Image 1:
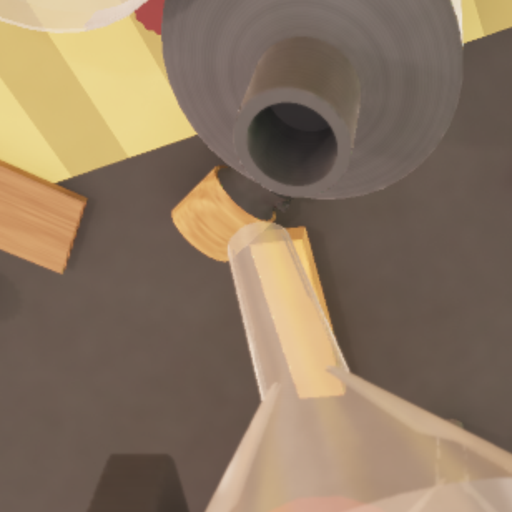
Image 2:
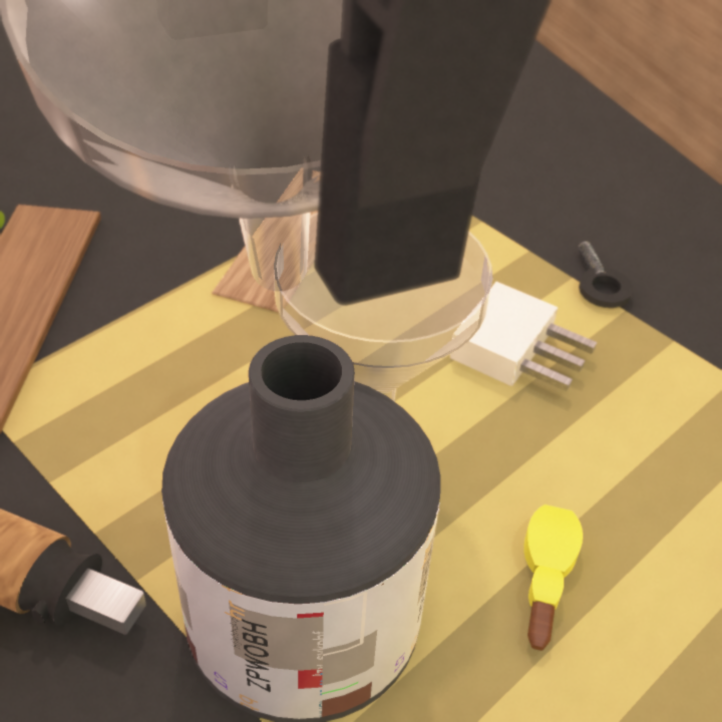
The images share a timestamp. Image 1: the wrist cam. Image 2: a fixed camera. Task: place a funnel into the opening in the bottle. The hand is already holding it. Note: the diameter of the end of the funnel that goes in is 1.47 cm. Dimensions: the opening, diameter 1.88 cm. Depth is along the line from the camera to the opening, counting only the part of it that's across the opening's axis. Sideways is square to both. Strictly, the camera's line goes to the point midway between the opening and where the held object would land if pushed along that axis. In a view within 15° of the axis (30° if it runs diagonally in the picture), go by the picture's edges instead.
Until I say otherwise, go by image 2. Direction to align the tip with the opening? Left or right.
right
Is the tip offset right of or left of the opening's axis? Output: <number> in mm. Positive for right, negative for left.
-4.5
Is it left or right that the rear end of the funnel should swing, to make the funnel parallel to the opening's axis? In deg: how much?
1.2 degrees right
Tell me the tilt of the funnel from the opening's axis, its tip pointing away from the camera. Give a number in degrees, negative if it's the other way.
22.4
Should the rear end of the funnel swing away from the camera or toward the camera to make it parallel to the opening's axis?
away
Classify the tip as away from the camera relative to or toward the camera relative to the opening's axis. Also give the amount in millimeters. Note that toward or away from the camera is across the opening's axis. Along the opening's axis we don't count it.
0.8 mm away
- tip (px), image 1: (259, 246)
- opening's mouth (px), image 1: (292, 145)
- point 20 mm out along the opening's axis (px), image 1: (278, 196)
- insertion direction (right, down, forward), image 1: [0.01, -0.70, 0.72]
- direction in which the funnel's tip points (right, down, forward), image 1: [-0.34, -0.76, 0.56]
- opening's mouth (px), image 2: (301, 370)
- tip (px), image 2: (279, 266)
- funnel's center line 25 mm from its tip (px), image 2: (273, 203)
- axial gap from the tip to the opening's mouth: 30.8 mm
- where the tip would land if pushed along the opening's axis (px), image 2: (281, 368)
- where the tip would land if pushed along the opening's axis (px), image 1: (283, 163)
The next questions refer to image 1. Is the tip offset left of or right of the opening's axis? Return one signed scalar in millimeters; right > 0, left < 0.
-0.8
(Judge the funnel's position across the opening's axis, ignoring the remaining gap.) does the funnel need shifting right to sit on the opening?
yes
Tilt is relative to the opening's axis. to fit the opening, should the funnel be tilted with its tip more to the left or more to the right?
right
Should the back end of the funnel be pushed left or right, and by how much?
Left, 22.4°
